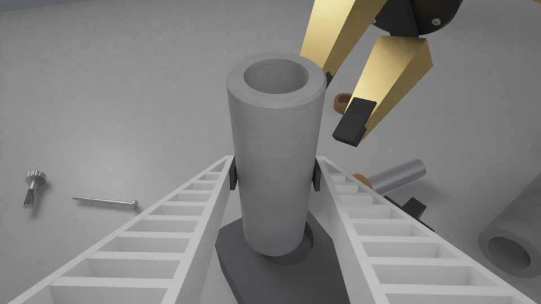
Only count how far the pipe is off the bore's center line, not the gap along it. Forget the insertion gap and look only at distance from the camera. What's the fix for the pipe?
Move it toward the camera.
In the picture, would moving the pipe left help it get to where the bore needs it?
No
